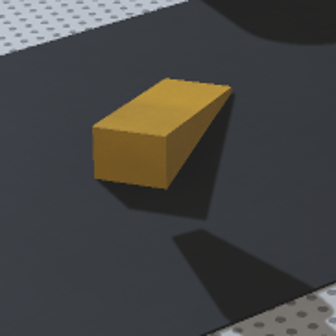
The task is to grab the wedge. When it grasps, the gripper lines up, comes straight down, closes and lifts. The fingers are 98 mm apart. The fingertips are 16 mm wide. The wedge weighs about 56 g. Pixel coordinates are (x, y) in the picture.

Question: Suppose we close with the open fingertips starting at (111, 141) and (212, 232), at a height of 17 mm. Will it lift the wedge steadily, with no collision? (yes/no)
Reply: no
